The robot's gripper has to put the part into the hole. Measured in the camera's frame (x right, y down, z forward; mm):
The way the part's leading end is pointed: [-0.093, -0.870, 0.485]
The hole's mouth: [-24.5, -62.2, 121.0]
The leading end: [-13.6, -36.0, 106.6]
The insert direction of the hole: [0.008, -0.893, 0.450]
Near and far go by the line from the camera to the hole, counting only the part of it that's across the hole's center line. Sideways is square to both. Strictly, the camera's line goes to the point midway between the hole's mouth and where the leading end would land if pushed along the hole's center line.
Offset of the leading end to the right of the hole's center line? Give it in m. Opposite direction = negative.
0.011
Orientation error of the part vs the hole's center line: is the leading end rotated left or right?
left
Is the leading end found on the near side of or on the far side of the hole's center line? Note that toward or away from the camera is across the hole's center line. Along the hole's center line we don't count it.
near side
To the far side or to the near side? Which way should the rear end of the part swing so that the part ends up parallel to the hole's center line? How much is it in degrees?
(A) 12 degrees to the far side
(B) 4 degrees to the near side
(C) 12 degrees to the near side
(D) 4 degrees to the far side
D
